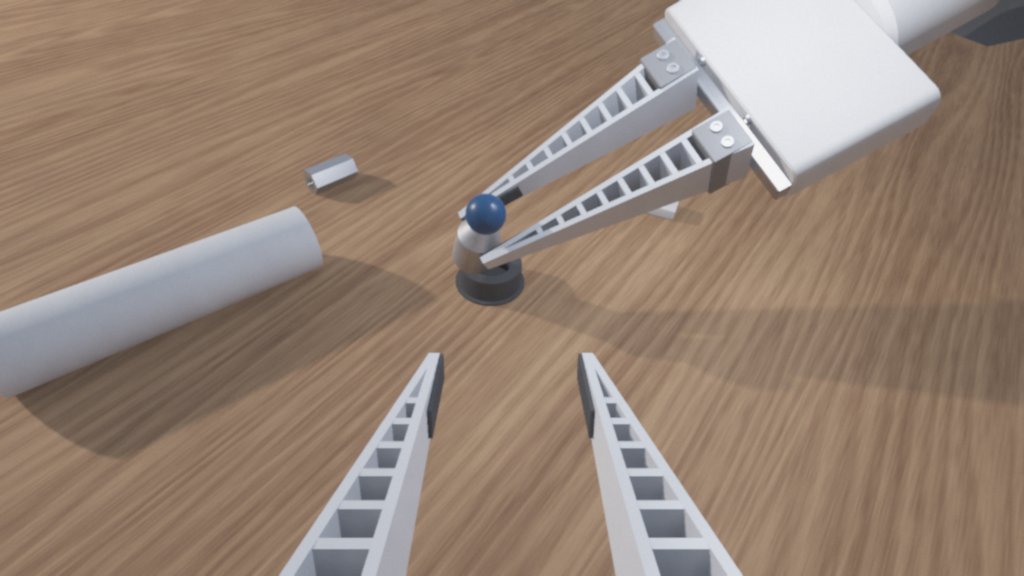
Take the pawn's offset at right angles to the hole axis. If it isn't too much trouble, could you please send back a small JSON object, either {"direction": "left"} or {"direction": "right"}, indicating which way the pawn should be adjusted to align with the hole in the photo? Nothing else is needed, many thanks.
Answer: {"direction": "right"}

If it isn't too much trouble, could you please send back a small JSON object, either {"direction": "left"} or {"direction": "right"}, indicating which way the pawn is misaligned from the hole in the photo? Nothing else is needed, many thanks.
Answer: {"direction": "left"}

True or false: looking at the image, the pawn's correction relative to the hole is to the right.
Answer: True

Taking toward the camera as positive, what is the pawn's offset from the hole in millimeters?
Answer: 3.5 mm

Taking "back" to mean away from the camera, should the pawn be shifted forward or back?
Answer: back

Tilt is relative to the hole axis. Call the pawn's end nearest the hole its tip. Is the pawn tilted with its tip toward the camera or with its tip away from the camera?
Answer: It's tilted 17.2° with its tip away from the camera.

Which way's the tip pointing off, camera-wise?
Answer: Away from the camera.

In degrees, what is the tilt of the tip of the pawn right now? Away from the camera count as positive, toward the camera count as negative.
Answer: +17.2°

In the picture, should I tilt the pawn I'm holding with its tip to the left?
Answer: No
